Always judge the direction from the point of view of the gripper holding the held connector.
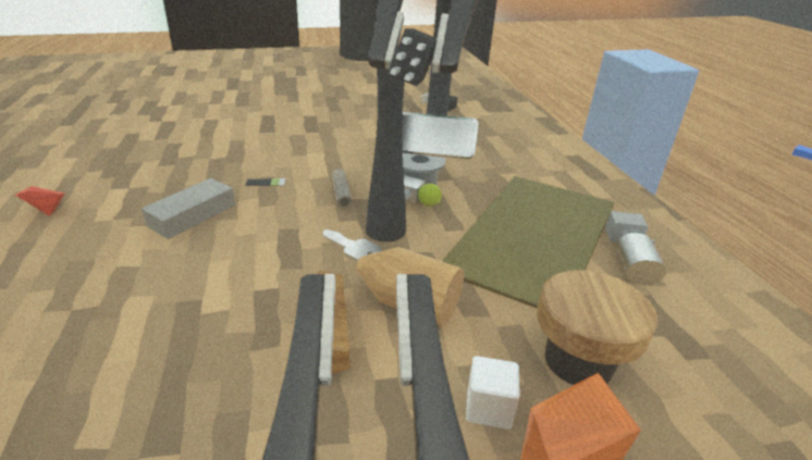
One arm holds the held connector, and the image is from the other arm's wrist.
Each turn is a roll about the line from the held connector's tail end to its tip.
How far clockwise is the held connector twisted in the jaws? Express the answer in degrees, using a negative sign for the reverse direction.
-18

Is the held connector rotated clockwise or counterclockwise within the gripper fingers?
Counterclockwise
